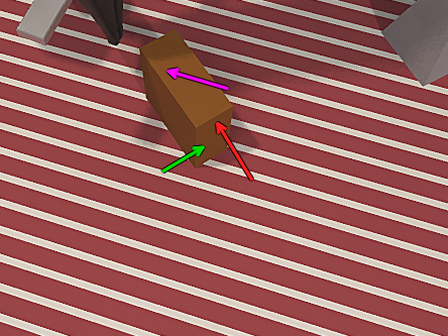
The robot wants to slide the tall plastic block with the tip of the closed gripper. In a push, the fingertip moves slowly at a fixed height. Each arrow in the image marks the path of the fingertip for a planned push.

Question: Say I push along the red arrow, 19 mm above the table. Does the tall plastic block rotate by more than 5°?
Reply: Yes
